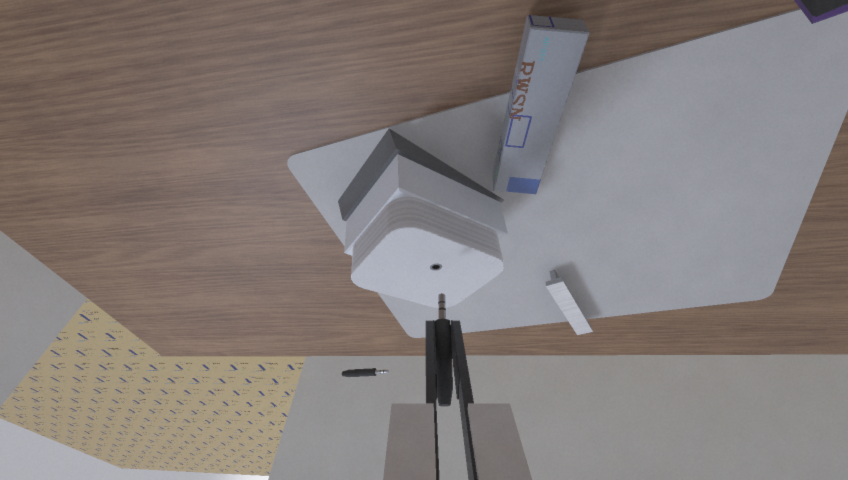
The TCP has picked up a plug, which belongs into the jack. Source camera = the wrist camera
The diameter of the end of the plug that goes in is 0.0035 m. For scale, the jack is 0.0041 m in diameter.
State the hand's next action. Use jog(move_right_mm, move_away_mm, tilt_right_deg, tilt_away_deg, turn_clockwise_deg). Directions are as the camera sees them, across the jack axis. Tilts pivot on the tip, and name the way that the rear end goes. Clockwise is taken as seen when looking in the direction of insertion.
jog(-1.4, 1.4, 4, -4, 0)
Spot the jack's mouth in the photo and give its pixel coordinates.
[436, 267]
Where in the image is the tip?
[441, 294]
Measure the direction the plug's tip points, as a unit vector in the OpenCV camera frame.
[0.00, -0.83, 0.55]
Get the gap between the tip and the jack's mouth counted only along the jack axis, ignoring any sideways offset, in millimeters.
17
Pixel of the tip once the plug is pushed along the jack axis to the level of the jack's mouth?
[438, 265]
